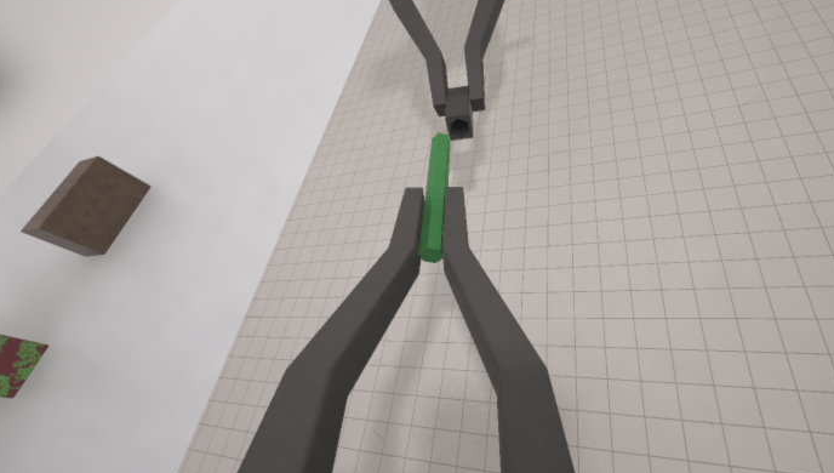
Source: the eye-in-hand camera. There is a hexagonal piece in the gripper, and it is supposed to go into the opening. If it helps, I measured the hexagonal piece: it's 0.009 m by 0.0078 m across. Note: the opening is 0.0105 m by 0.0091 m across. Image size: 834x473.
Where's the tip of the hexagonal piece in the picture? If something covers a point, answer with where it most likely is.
(441, 140)
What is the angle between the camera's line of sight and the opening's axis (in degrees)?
32 degrees
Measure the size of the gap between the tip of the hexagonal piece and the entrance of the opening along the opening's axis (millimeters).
6.2 mm
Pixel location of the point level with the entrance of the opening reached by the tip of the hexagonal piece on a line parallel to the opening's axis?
(441, 132)
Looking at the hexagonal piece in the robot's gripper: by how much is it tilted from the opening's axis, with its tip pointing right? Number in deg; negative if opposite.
0
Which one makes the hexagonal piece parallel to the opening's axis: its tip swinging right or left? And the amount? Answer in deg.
0 degrees
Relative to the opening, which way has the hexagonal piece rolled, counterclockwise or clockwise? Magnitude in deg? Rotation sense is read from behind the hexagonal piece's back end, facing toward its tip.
Counterclockwise, 5 degrees
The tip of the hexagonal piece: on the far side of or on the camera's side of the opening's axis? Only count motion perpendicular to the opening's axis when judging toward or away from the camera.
Far side
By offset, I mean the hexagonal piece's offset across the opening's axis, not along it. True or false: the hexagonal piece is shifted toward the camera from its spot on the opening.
False
